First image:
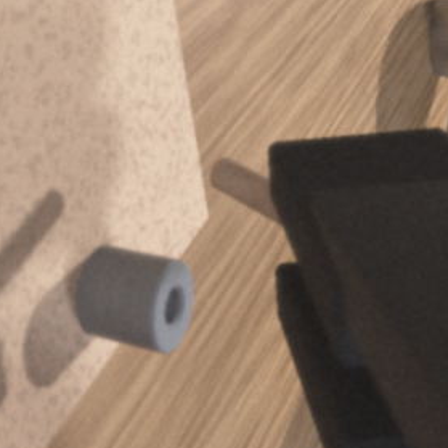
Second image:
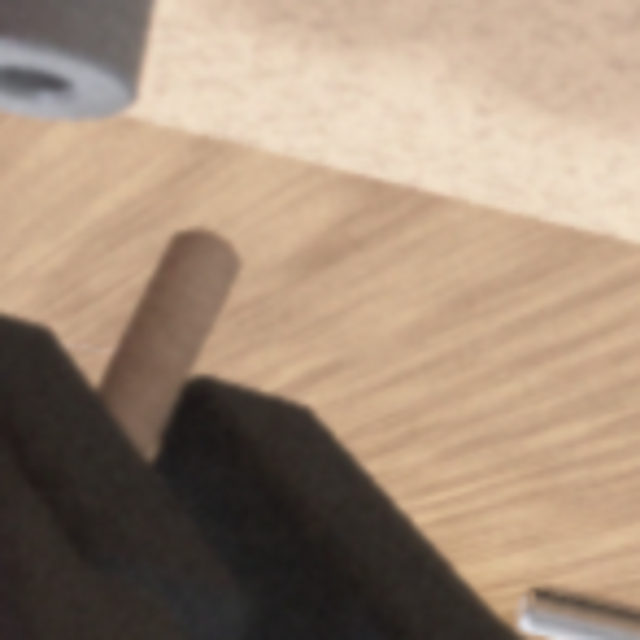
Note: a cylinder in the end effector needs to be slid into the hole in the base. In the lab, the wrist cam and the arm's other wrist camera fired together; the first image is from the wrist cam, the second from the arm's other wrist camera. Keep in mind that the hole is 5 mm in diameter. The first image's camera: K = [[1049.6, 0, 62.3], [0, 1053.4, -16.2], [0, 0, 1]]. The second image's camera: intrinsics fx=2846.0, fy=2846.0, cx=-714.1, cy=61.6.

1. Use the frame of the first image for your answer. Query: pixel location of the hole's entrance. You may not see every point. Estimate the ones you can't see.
[174, 306]

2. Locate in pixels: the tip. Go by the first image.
[216, 169]

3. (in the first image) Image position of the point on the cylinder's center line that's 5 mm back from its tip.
[247, 186]

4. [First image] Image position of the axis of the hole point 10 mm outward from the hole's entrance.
[243, 322]

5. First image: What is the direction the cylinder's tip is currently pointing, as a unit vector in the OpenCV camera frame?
[-0.76, -0.37, 0.54]

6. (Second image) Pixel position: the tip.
[210, 244]

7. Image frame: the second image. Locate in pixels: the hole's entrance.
[30, 84]

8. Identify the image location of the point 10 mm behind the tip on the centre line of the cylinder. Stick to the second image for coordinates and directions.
[148, 369]

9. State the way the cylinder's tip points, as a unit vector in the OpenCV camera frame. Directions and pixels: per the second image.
[0.52, -0.75, 0.41]

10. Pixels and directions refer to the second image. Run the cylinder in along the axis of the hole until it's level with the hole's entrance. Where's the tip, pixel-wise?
[218, 194]

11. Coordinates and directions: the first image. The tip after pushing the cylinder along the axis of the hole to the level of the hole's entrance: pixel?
[194, 166]

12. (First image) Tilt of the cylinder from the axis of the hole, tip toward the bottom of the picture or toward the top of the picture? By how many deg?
up, 19°

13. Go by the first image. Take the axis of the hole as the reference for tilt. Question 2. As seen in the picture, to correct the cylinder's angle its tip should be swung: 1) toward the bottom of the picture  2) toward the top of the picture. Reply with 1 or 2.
1

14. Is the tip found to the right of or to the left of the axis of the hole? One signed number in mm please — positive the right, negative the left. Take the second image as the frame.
12.2

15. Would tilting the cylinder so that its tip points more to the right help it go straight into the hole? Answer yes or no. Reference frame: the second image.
no

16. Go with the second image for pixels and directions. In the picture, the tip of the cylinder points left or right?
right
